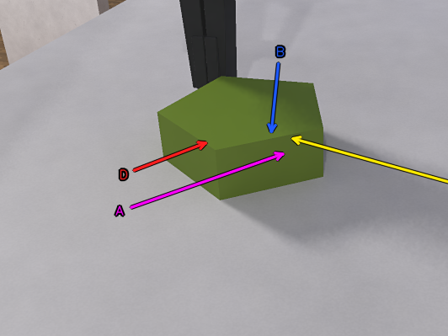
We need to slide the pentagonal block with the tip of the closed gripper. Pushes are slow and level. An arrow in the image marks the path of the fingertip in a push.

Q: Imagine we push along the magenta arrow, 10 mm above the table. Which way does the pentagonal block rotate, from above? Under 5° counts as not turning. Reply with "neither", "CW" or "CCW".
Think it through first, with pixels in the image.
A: The push goes from (131, 207) to (282, 154).
In the image, it goes mostly right.
The center of mass is at (247, 131).
The push's line passes below the center of mass.
Pushing right, below the center of mass, turns it counterclockwise.
Answer: CCW
